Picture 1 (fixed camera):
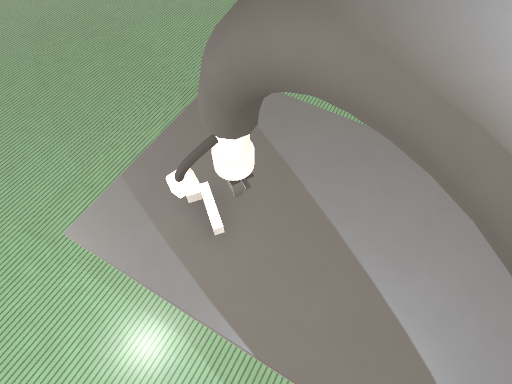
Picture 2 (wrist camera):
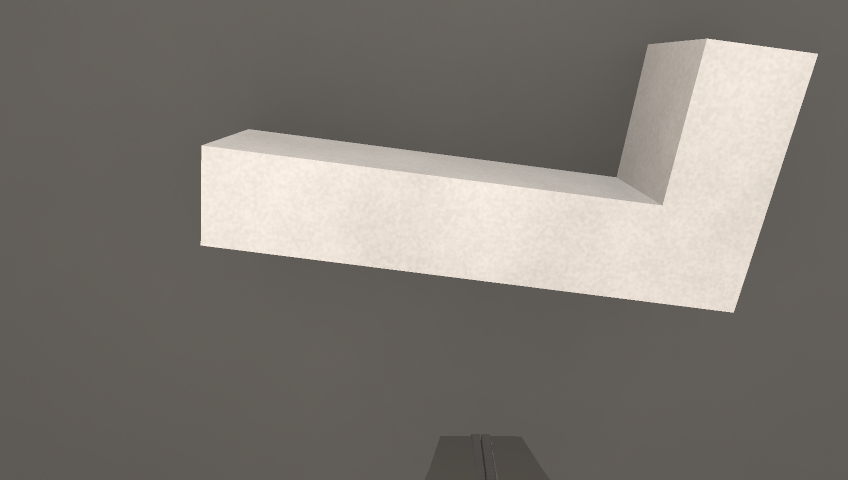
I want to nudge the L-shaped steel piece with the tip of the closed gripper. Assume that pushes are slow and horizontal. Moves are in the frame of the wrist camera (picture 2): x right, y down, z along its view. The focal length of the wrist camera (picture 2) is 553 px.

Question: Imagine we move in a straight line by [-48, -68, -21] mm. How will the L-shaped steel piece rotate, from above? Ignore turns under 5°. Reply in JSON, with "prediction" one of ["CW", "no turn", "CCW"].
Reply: {"prediction": "CW"}
